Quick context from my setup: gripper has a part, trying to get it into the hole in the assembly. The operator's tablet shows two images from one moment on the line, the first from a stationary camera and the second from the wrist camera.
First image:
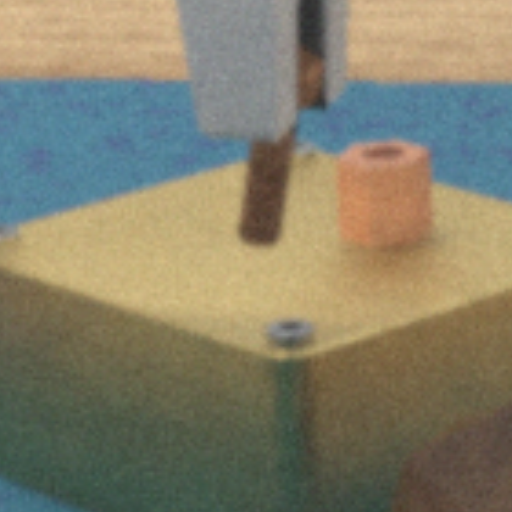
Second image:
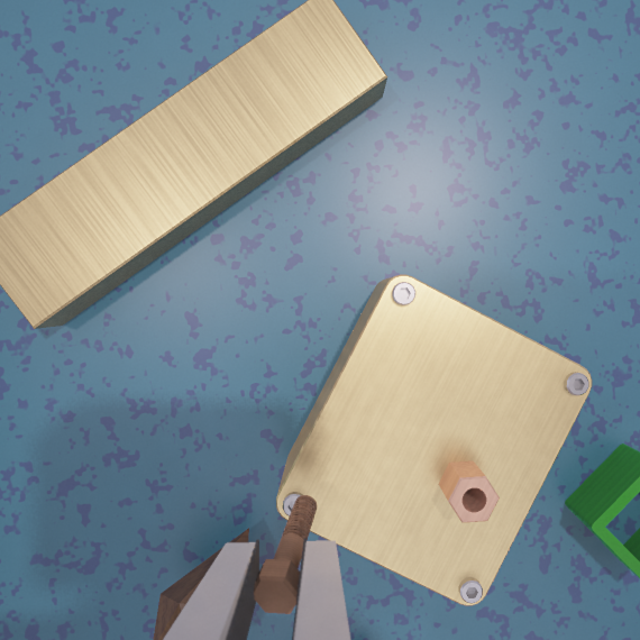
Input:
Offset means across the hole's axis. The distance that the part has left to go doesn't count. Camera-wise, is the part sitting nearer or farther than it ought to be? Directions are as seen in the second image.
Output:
nearer
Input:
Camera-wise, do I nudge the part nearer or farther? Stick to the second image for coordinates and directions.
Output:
farther
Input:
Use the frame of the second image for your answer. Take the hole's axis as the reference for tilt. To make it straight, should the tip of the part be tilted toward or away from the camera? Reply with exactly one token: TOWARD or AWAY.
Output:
AWAY
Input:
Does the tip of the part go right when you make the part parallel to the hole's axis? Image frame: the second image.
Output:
no
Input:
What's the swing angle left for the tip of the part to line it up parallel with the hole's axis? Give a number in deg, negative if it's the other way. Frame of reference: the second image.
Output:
14
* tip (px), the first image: (259, 236)
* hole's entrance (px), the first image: (382, 153)
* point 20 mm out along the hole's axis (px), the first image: (375, 19)
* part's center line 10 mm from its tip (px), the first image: (268, 173)
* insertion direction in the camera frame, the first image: [0.05, 0.96, 0.26]
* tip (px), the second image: (306, 504)
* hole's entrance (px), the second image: (474, 500)
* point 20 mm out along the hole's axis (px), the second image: (500, 538)
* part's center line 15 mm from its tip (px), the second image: (290, 549)
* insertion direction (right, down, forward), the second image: [-0.06, -0.02, 1.00]
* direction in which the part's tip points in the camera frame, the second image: [0.13, -0.29, 0.95]
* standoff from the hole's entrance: 1.0 mm
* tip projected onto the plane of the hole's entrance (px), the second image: (306, 502)
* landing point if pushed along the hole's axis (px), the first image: (259, 243)
